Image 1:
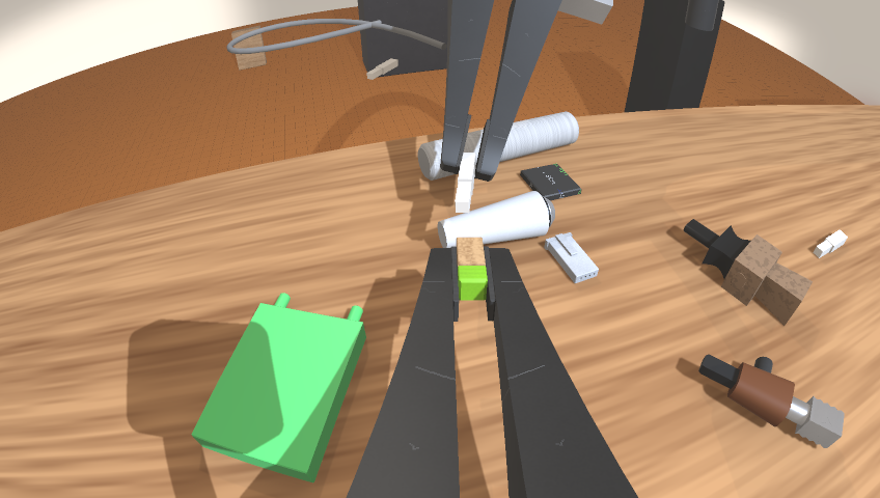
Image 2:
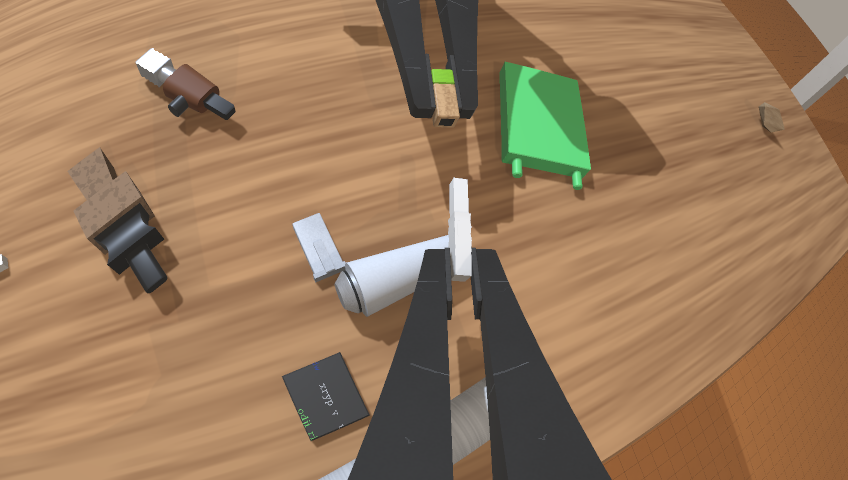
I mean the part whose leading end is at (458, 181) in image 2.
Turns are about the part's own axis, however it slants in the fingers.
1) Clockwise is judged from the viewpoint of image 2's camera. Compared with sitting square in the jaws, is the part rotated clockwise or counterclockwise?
Clockwise
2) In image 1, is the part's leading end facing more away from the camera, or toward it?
Toward
